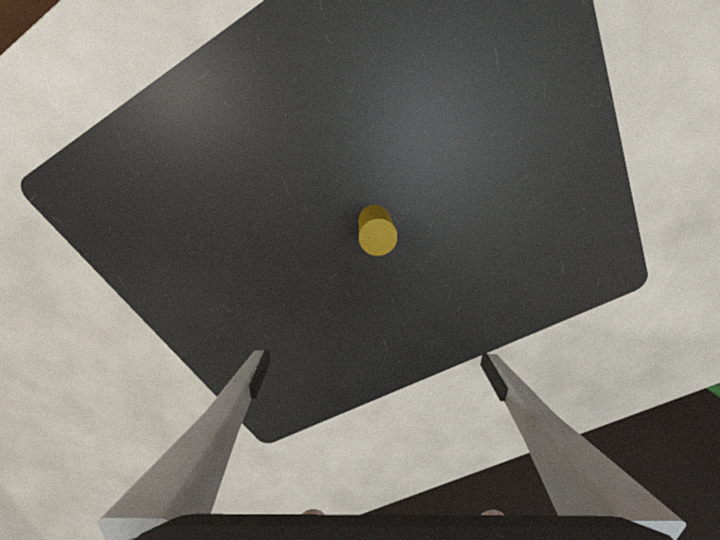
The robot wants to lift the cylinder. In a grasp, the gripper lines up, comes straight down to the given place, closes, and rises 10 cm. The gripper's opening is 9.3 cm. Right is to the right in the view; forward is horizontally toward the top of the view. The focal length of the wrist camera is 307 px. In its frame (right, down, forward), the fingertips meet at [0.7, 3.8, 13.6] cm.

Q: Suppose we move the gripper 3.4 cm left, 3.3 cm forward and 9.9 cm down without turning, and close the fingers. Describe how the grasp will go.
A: A finger hits the cylinder on the way in.

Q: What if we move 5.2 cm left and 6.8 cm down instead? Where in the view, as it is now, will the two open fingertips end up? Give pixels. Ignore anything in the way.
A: [216, 288] and [361, 290]

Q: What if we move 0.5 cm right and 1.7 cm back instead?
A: [286, 385] and [486, 387]

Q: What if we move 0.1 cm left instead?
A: [268, 355] and [479, 358]

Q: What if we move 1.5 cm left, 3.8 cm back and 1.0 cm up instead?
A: [239, 437] and [443, 439]
